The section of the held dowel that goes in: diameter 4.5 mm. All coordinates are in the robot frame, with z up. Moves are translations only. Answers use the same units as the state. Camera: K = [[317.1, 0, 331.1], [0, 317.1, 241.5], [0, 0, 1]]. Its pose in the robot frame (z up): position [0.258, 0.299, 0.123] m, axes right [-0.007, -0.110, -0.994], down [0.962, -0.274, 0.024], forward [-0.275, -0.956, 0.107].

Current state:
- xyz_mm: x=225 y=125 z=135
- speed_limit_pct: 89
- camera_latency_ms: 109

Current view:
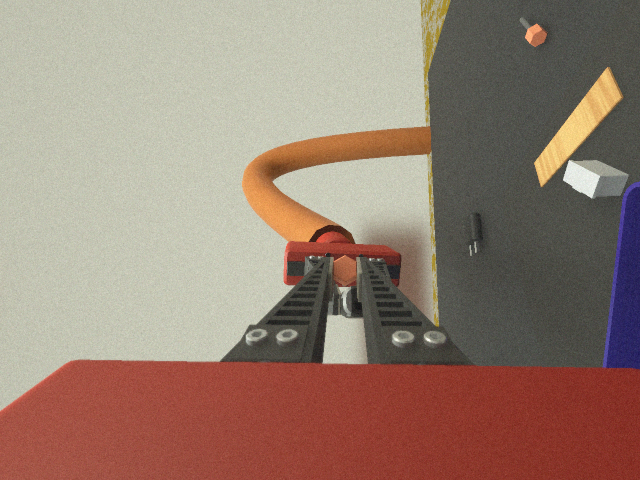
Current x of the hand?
225 mm
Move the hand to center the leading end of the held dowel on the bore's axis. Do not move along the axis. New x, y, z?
x=239 y=123 z=126
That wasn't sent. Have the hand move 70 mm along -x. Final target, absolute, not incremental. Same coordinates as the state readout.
x=155 y=125 z=135
